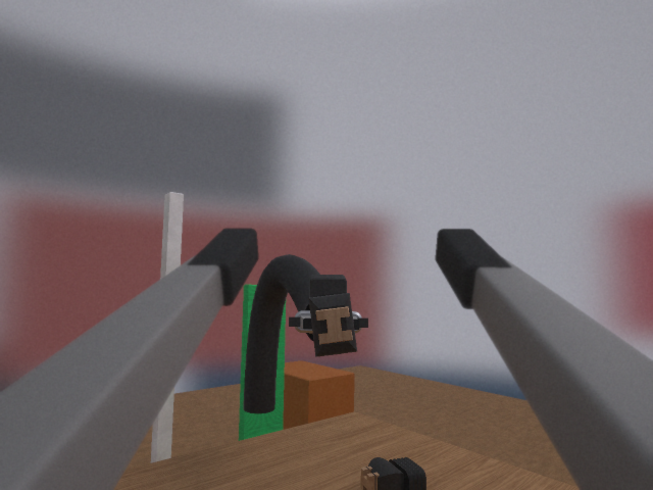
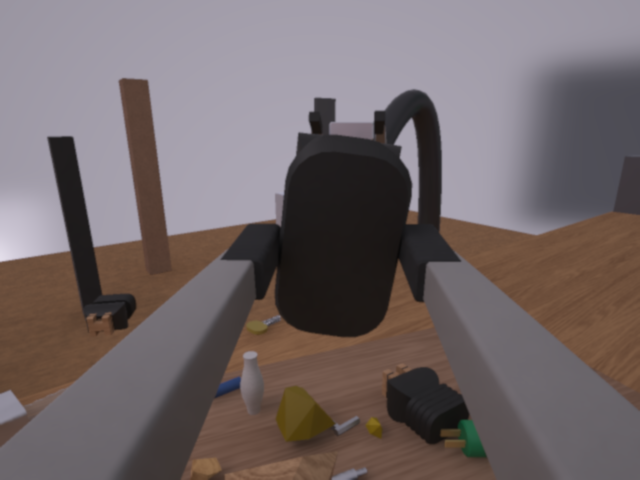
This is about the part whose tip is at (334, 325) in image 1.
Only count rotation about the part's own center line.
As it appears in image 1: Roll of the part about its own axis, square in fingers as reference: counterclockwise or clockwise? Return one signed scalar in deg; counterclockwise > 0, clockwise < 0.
8
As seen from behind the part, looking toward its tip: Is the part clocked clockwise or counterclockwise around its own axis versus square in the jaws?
clockwise
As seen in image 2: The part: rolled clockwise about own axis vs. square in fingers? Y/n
yes
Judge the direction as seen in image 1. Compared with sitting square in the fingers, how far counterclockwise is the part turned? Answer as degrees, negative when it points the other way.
8
